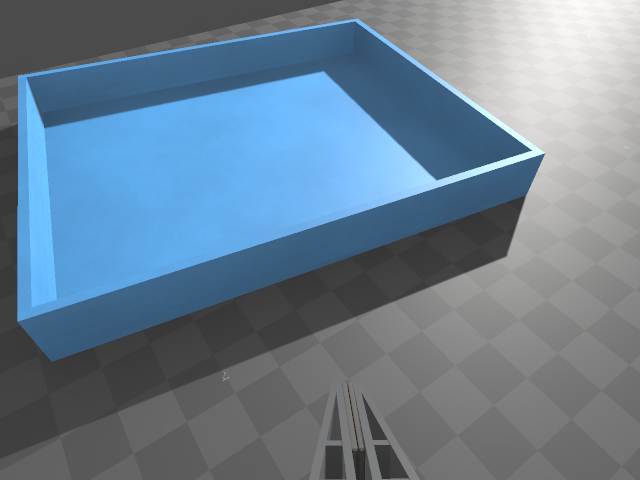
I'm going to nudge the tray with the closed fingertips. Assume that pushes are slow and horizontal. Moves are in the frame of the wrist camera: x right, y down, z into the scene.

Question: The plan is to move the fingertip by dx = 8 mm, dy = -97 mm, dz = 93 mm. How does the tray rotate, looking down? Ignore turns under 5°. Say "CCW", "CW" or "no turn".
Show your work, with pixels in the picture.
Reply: The push goes from (346, 404) to (350, 143).
In the picture, it goes mostly up.
The center of mass is at (257, 141). Projected to the push's height, it's at (256, 128).
The push's line passes right of the center of mass.
Pushing up, right of the center of mass, turns it counterclockwise.
Answer: CCW

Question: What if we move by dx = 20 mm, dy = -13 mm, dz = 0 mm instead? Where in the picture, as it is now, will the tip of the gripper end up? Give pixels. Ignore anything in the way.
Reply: (413, 358)

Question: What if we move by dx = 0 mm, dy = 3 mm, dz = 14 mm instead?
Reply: (344, 395)
